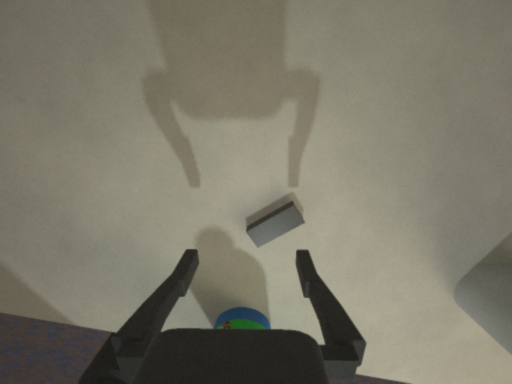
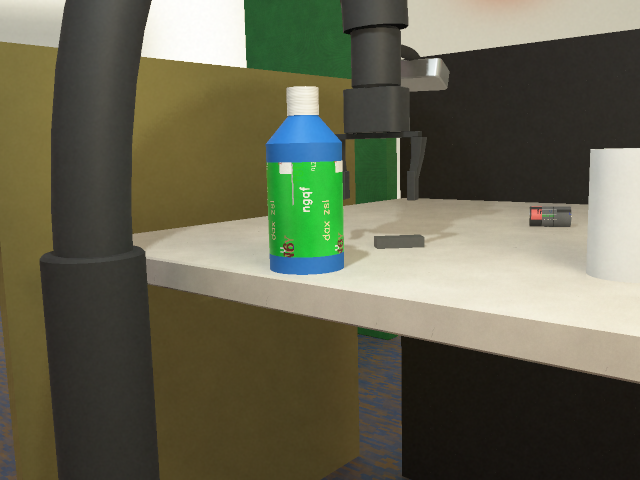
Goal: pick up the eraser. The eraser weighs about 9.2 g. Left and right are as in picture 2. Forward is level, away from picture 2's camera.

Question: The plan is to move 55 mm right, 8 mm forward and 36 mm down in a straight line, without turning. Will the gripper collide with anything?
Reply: No
